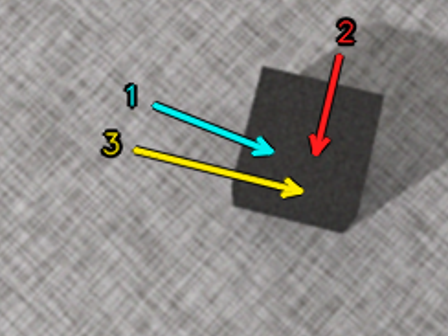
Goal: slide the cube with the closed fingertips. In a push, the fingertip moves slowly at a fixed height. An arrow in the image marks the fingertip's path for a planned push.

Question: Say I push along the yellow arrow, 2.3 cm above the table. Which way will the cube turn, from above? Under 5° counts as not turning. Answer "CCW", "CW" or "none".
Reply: CCW

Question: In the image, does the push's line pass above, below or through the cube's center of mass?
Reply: Below it

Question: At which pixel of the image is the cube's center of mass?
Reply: (304, 153)

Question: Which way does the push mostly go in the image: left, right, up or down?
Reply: right

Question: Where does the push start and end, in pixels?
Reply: From (136, 150) to (299, 191)
